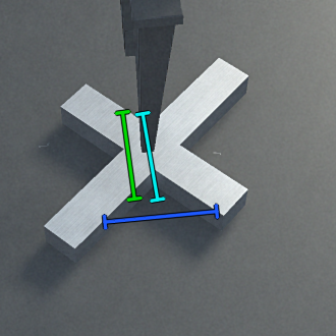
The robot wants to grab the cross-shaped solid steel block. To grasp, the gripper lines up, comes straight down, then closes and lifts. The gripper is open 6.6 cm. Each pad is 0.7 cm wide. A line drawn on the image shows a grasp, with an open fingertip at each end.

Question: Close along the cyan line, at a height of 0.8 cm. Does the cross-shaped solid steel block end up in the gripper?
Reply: Yes
